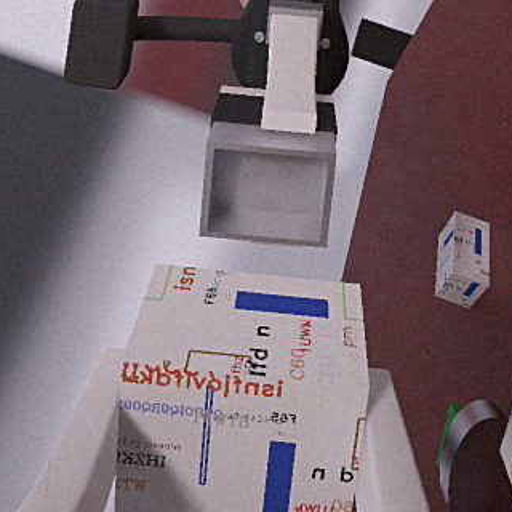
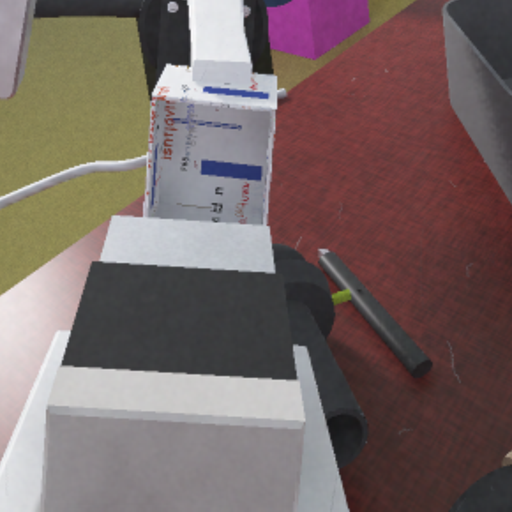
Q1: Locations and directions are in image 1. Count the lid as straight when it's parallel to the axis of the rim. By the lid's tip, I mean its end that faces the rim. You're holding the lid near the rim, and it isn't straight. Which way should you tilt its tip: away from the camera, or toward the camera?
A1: away

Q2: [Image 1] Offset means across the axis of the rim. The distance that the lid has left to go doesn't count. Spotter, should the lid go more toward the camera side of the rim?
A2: Yes

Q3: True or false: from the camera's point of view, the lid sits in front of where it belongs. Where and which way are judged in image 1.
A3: False

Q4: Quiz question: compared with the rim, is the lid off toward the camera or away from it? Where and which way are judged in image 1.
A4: Away from it
